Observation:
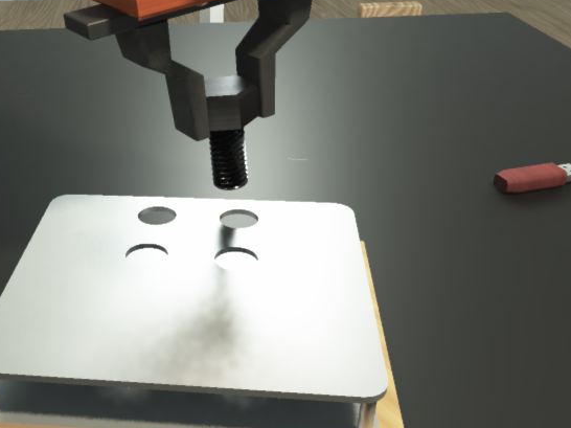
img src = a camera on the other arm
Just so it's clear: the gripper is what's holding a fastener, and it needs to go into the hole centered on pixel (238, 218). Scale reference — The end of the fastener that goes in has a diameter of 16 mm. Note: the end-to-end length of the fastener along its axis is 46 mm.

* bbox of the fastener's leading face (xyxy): [214, 175, 246, 190]
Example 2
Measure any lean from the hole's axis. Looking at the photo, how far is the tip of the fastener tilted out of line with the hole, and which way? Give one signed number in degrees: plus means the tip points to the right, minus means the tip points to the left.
5°
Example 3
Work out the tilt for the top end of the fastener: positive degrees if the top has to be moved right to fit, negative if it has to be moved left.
+5°
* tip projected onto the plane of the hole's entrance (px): (230, 202)
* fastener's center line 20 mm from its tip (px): (227, 142)
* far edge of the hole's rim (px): (239, 208)
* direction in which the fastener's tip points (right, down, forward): [0.12, 0.86, 0.50]
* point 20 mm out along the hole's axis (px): (240, 177)
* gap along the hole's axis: 10.2 mm
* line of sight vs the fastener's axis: 62°
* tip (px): (230, 182)
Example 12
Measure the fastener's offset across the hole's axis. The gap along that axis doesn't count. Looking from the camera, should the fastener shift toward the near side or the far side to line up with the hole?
Near side
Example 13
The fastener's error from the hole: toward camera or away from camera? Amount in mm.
Away from camera, 14.5 mm.
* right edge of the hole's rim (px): (259, 218)
